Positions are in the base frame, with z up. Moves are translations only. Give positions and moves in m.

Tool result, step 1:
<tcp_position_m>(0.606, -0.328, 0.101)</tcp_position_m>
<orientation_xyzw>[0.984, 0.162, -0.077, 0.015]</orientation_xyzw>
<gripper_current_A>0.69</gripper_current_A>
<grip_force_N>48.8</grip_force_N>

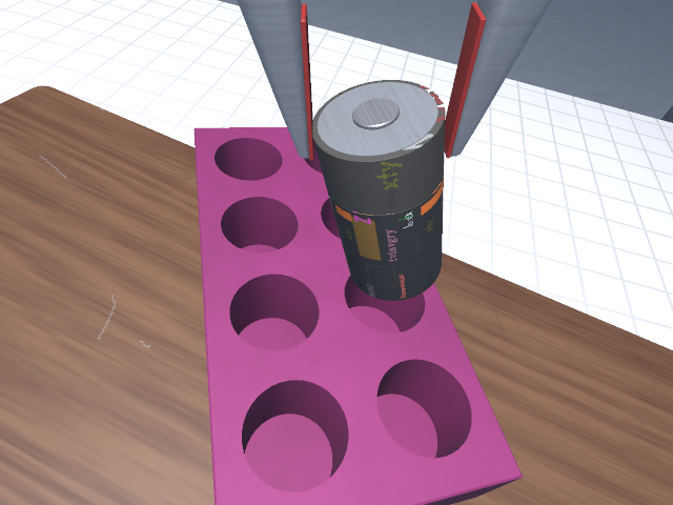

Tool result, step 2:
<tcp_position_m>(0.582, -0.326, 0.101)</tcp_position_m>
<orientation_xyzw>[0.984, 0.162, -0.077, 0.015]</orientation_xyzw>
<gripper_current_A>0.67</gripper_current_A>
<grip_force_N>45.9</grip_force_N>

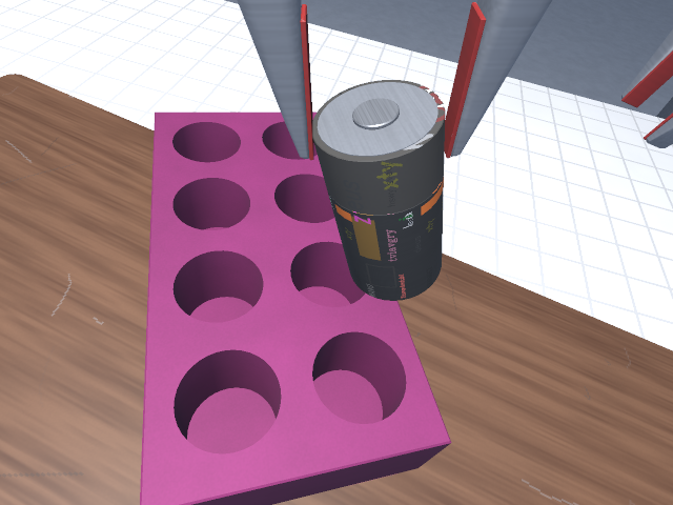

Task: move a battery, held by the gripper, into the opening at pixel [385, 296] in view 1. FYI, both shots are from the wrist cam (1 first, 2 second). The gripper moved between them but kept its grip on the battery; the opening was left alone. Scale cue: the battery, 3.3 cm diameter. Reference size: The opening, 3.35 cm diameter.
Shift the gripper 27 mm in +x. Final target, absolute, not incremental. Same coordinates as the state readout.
(0.609, -0.326, 0.101)
